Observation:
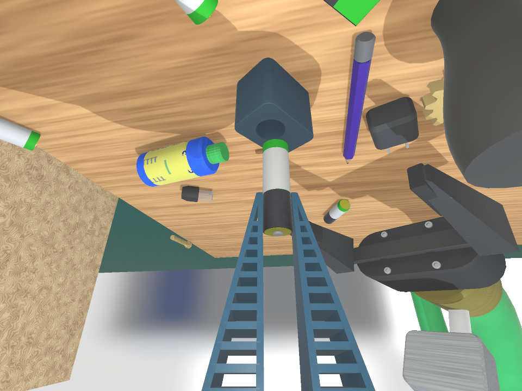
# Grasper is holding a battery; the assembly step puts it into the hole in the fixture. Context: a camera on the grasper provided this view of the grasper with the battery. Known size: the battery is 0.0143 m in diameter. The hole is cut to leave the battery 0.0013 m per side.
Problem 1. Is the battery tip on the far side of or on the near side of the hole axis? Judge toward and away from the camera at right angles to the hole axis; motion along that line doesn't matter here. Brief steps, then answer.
Leading end at [275, 146], hole at [270, 129]
Gap along the axis ≈ 9.0 mm
Pushed straight in, it lands at [274, 133]
Its miss has a component of 4.1 px to the far side
Scale that way ≈ 1.16 px/mm
Offset = 4.1 / 1.16 = 3.5 mm
Answer: Far side
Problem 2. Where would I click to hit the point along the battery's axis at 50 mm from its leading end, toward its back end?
[277, 232]
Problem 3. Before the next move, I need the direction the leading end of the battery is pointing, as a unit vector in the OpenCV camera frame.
[0.00, -0.90, 0.44]
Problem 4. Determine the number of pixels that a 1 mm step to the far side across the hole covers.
1.2
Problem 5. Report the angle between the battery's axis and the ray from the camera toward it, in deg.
53°
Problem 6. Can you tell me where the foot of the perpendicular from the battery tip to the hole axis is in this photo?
[270, 142]
